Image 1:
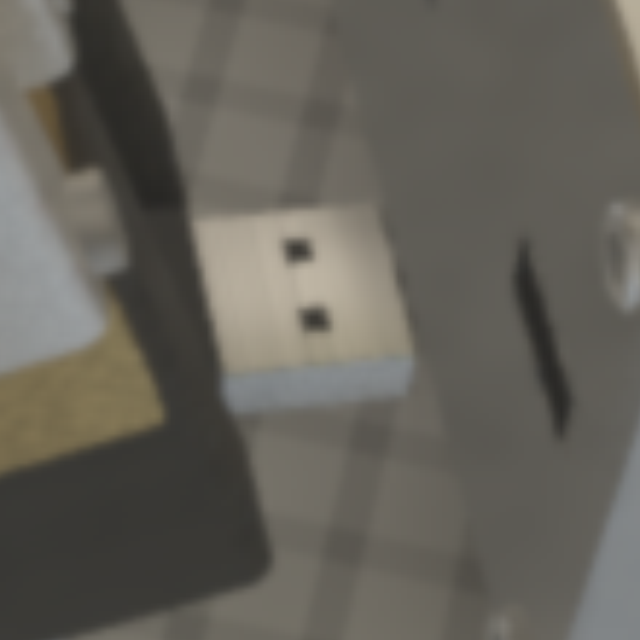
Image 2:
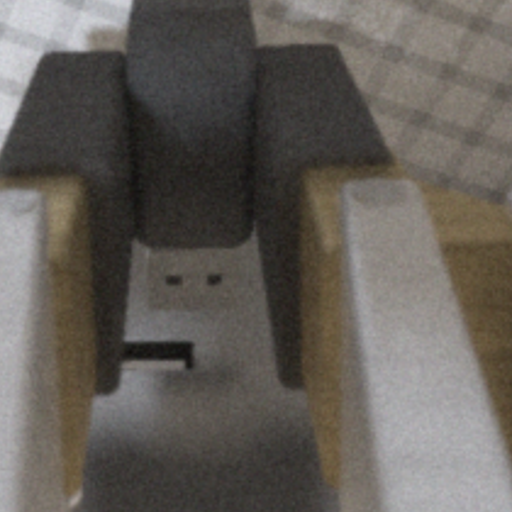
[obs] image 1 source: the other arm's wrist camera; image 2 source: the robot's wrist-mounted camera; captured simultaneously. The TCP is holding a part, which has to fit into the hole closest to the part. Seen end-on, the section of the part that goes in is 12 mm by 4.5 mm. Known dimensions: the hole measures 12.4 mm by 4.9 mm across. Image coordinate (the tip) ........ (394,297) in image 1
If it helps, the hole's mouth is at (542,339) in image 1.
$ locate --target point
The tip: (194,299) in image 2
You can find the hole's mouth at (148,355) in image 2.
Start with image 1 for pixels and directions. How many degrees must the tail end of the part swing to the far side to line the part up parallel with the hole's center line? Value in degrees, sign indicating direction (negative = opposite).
0
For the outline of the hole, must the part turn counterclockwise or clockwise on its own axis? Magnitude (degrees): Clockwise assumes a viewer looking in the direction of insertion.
clockwise, 2°
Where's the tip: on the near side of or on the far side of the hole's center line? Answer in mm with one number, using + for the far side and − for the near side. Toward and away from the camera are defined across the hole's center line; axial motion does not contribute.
6
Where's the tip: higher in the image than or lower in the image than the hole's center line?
higher
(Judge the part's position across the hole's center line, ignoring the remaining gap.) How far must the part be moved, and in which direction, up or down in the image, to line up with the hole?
4 mm down
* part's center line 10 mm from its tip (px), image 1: (234,314)
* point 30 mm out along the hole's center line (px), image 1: (48,399)
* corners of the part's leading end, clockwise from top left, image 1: (378,199), (418,353), (410,397), (370,244)
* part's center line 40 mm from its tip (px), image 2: (191,47)
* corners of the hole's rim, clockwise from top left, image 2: (103,342), (194,341), (193,370), (100,370)
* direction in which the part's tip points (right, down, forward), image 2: [0.01, 0.86, 0.50]
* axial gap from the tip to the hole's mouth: 7 mm
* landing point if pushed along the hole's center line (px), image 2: (195,338)
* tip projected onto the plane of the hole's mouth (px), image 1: (510,283)
